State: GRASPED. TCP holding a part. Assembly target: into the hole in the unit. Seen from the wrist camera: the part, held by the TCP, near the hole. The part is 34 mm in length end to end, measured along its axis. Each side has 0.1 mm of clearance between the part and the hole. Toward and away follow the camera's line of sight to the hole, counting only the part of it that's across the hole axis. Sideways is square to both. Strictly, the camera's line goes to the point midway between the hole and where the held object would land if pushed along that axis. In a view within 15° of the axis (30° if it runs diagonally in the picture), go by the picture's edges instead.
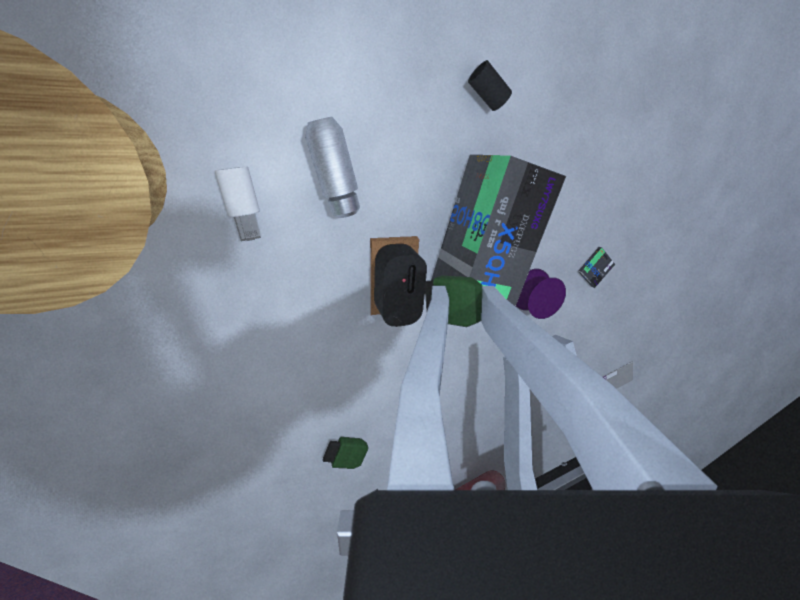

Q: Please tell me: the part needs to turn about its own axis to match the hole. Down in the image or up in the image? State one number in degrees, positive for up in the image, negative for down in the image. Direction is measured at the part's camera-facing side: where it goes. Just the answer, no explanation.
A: -0.6
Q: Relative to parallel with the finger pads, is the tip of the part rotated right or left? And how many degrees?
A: left, 49.2°
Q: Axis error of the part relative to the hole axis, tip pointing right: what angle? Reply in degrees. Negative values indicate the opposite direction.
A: -33.9
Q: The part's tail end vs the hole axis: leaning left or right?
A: right
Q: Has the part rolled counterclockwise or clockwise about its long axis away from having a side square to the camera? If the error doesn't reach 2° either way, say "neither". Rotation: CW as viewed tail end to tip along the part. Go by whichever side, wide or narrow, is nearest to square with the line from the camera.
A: counterclockwise
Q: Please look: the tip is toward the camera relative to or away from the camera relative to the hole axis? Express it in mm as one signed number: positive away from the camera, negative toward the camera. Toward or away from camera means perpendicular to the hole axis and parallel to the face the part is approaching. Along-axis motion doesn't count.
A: -2.5
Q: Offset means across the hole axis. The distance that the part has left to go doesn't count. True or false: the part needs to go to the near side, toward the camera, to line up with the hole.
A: False
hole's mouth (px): [411, 279]
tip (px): [427, 297]
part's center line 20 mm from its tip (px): [456, 301]
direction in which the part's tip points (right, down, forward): [-0.76, -0.10, 0.65]
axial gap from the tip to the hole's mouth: 31.6 mm
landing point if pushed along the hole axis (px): [409, 276]
